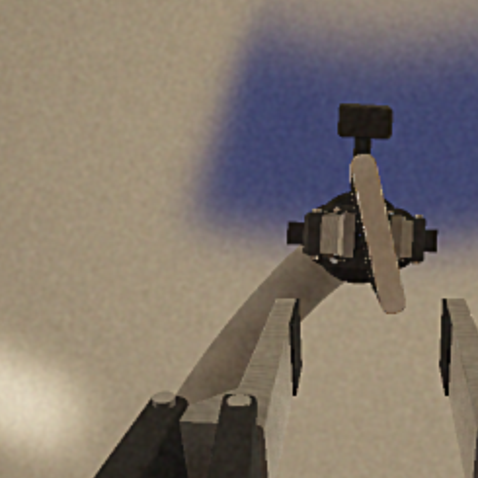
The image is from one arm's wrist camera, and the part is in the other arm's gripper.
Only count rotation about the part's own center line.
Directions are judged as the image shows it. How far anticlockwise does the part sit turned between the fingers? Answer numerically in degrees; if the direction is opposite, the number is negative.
15
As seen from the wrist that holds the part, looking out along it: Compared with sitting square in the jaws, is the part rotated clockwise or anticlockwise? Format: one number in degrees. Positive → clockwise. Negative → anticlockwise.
15
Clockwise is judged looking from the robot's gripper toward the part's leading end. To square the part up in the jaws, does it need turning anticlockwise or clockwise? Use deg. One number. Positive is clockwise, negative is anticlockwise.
-15
